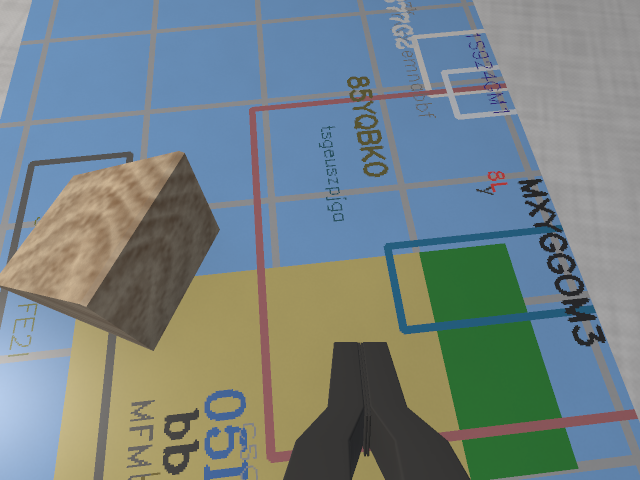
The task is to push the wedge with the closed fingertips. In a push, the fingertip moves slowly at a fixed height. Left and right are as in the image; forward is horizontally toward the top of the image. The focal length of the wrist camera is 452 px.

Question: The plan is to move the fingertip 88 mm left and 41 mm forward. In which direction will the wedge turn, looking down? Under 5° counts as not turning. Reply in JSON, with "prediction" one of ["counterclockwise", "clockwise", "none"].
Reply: {"prediction": "none"}
